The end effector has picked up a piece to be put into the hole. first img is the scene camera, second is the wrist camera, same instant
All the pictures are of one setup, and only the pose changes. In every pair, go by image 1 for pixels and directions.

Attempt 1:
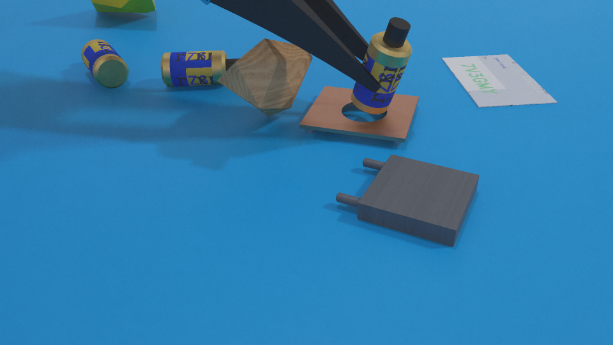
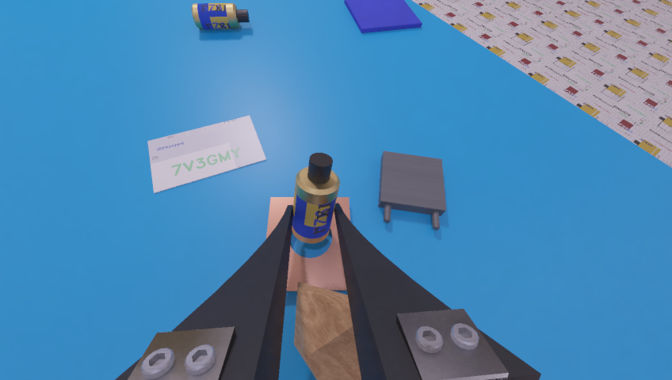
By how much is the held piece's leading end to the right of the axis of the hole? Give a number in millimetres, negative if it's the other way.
3

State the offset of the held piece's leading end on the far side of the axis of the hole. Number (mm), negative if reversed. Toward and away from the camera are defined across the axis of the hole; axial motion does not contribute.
0

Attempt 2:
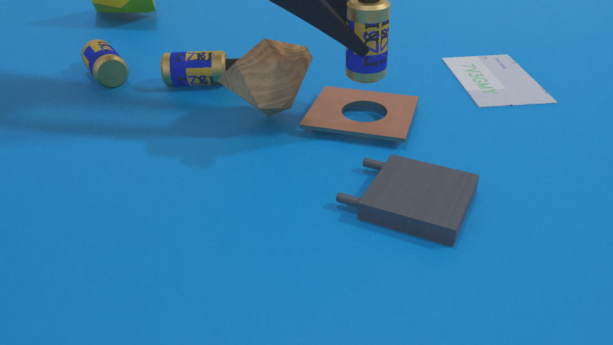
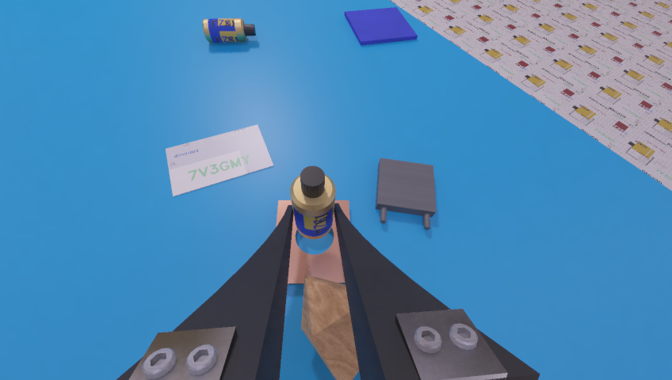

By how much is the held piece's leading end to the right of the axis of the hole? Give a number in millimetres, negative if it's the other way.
0

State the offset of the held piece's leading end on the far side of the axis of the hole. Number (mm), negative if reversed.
0
